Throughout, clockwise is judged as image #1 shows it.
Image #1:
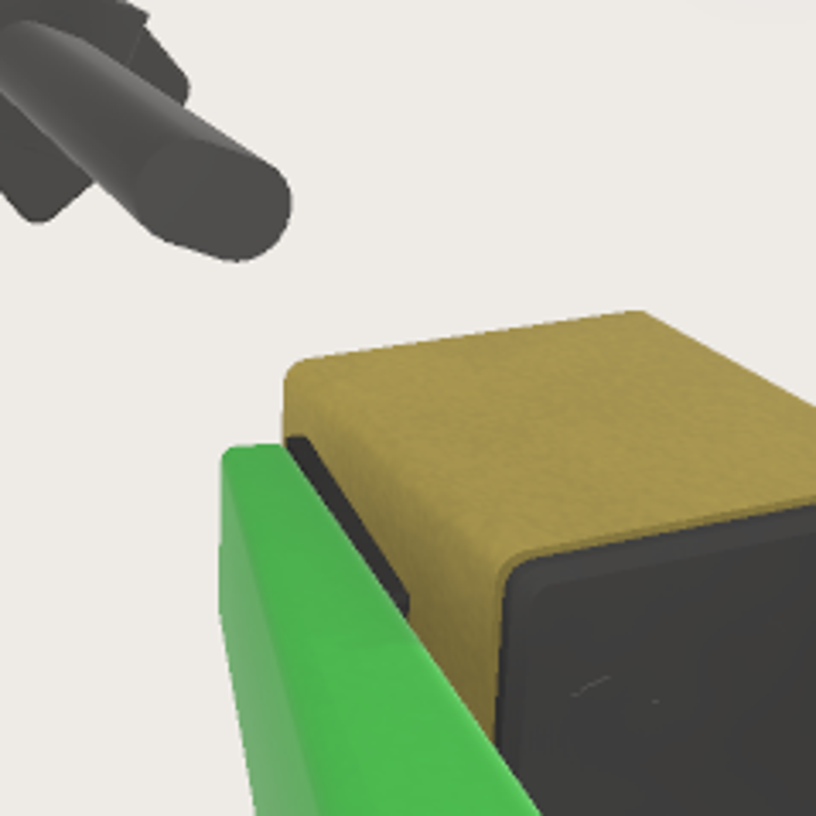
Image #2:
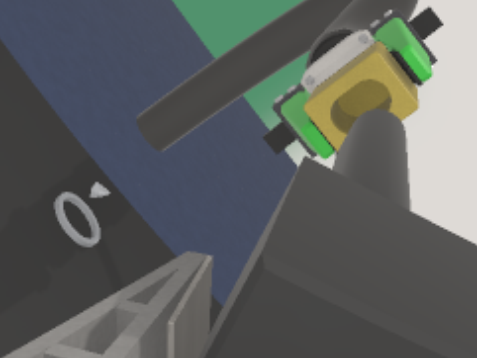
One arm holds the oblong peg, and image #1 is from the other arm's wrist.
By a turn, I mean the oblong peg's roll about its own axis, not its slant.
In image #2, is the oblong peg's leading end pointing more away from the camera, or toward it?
Away
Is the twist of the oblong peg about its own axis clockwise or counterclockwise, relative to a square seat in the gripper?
Counterclockwise
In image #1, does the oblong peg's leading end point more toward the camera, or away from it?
Toward
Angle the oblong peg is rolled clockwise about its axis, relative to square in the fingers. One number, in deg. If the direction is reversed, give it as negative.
-20.8
